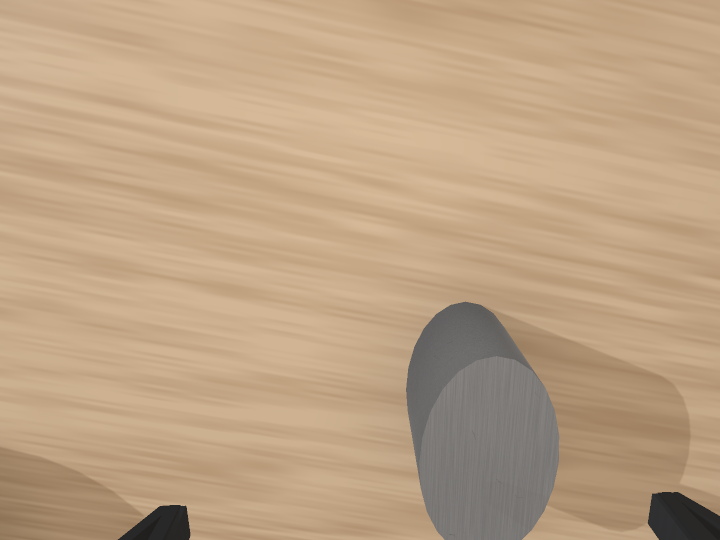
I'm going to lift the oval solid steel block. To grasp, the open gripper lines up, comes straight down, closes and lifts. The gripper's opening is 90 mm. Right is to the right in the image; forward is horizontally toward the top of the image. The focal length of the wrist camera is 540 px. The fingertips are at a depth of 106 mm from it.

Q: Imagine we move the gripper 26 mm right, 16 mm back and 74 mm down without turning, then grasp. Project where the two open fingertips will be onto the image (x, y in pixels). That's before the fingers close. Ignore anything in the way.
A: (337, 399) and (605, 392)

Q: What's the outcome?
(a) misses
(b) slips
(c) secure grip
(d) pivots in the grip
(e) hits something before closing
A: c
